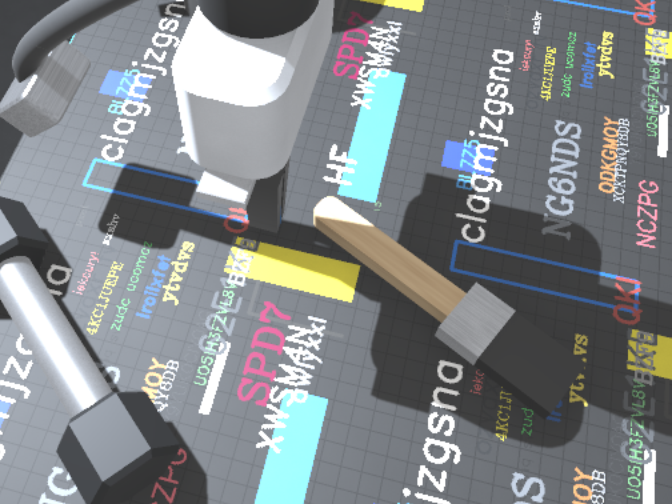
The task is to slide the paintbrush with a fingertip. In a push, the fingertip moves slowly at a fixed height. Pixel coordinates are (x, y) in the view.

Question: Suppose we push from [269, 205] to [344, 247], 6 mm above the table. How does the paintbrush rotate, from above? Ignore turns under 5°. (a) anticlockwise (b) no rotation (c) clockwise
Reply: b
